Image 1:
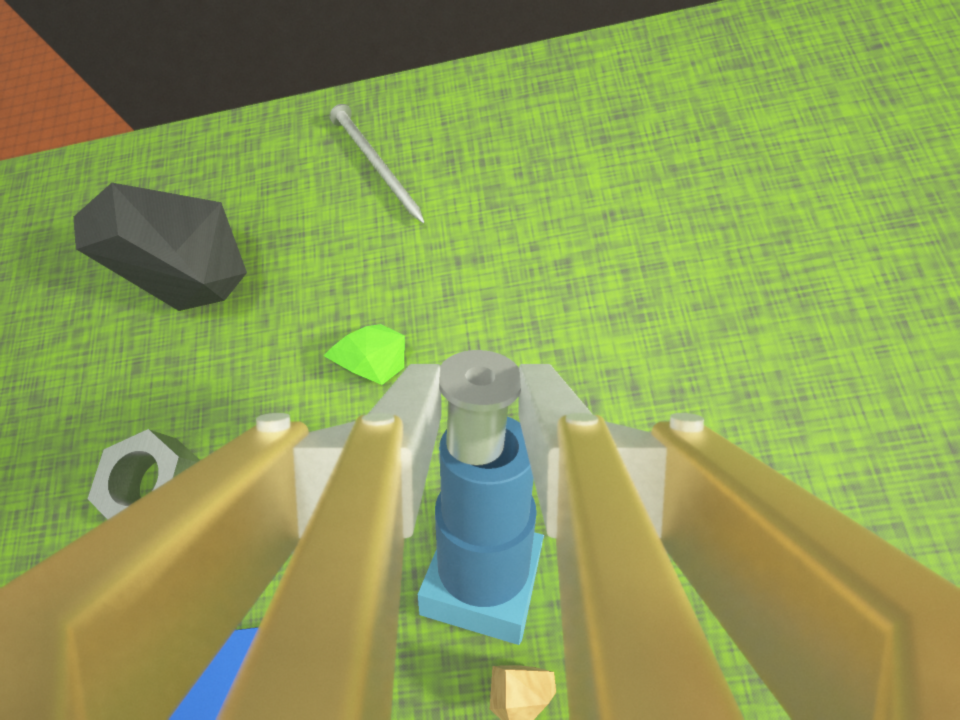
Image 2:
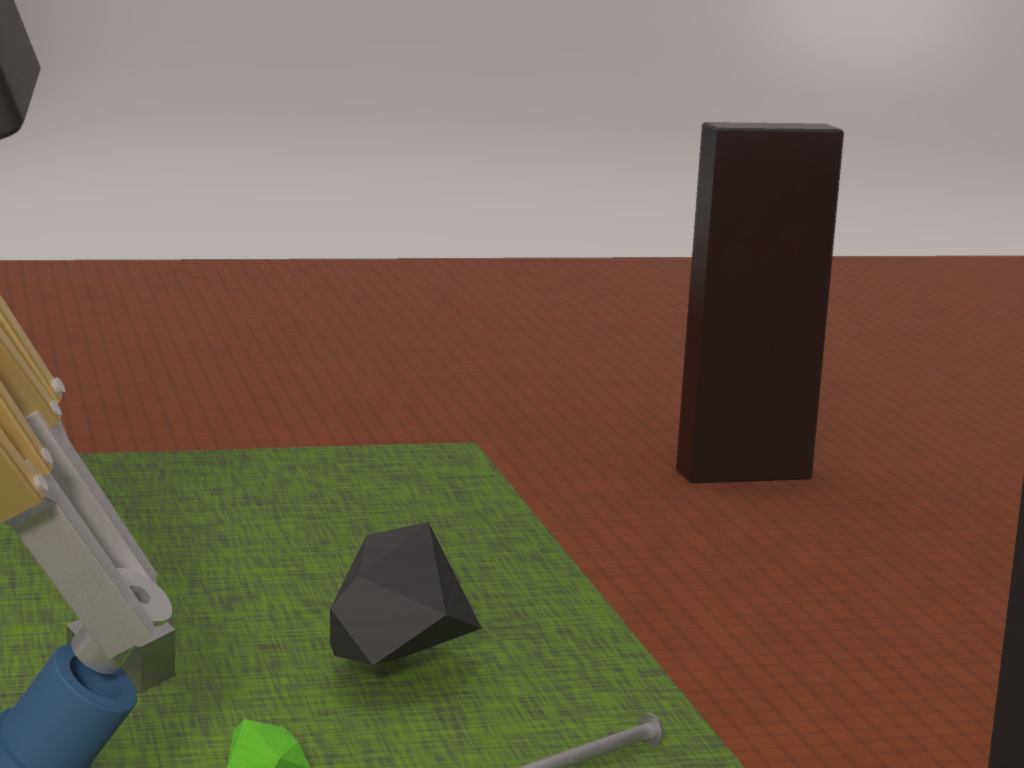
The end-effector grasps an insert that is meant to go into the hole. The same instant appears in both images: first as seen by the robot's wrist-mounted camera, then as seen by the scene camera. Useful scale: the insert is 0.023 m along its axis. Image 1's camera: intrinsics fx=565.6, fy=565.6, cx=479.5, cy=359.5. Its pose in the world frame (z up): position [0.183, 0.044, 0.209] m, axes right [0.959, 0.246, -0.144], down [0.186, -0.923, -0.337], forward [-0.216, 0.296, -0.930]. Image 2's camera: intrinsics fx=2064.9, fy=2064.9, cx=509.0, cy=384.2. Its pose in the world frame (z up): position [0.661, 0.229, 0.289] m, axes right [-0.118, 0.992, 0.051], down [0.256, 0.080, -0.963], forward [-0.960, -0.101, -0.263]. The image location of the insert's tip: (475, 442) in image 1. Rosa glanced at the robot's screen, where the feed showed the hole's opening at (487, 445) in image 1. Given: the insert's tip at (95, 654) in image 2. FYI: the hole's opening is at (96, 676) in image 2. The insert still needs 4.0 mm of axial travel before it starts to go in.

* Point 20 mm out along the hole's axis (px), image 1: (490, 388)
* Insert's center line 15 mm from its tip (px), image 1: (478, 400)
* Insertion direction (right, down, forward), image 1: [-0.02, 0.79, 0.61]
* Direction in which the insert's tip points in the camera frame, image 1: [-0.06, 0.78, 0.62]
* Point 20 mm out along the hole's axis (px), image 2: (136, 623)
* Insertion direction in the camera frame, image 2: [-0.59, 0.76, 0.27]
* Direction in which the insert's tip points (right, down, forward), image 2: [-0.59, 0.74, 0.32]
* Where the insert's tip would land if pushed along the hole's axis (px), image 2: (87, 664)
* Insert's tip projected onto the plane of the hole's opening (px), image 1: (474, 453)
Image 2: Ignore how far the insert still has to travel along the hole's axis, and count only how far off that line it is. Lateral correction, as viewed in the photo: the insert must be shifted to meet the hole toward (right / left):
Right
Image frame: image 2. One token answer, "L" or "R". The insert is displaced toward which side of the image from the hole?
L
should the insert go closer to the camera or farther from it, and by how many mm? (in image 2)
closer to the camera, 3 mm
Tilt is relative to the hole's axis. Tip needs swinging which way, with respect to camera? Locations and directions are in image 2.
Toward the camera.
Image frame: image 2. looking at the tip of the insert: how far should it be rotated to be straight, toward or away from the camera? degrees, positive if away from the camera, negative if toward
-3°
